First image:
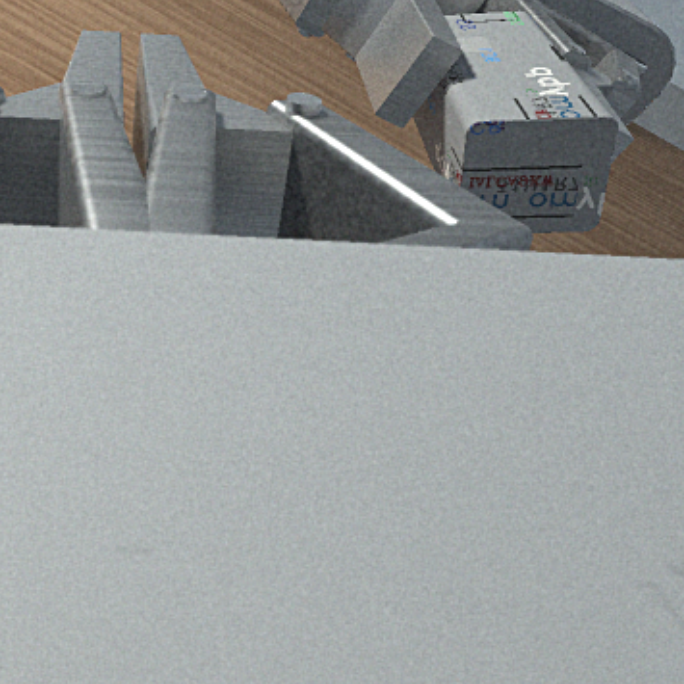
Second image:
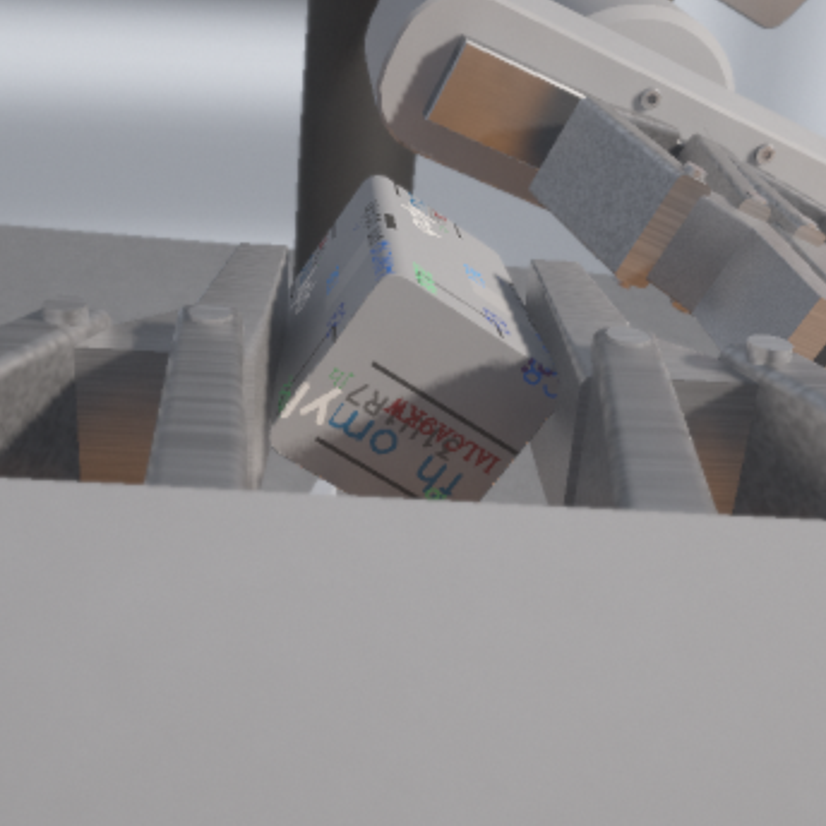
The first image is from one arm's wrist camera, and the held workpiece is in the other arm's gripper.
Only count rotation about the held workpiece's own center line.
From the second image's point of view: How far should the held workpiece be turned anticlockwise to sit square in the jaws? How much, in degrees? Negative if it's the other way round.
32
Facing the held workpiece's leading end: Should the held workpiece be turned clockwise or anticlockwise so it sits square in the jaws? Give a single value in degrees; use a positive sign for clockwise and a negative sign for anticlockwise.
32
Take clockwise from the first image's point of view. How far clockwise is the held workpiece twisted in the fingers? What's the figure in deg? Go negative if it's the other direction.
-32
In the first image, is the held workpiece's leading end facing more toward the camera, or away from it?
Toward
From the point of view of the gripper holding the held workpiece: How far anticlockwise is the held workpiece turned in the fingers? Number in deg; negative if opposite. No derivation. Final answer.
-32
